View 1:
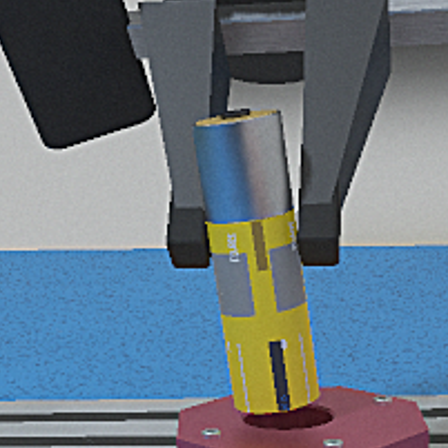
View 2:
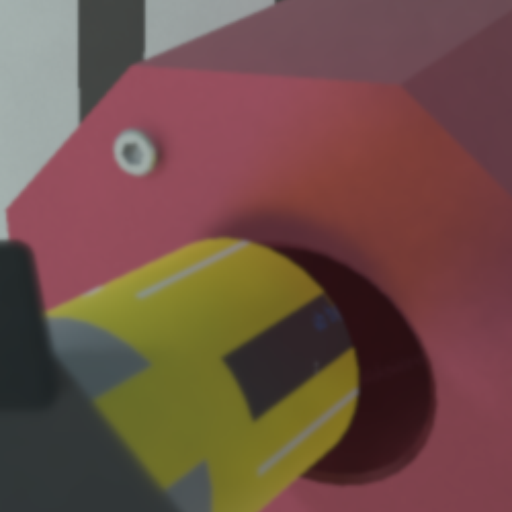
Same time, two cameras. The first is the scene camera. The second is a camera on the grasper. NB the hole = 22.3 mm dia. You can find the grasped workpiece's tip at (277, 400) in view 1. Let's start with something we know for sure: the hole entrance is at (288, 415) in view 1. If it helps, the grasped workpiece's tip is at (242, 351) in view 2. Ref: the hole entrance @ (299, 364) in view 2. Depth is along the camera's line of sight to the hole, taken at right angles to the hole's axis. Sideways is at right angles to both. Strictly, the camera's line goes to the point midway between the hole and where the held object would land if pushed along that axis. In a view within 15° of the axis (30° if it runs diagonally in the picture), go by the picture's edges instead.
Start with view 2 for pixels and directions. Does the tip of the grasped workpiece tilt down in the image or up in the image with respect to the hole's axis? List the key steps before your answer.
Tip at (242, 351)
10 mm back along its center line: (184, 389)
If it were straight, that would be at (186, 401)
The difference has a component of 10.1 px up in the image
At about 12.79 px/mm, that's 10.1 / 12.79 = 0.8 mm
Its back end leans asin(0.8 / 10) = 5° that way, so its tip points down in the image
=> Down

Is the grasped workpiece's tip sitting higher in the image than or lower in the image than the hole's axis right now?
Higher

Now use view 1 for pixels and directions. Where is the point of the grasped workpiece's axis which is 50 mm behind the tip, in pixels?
(248, 201)

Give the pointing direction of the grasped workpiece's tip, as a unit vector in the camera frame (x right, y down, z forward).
[0.16, 0.95, 0.25]

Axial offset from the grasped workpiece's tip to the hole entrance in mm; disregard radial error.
4.8 mm

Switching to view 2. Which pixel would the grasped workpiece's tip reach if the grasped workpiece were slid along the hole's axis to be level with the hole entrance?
(267, 330)

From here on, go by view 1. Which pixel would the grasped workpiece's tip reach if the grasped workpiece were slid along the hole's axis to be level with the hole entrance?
(277, 419)
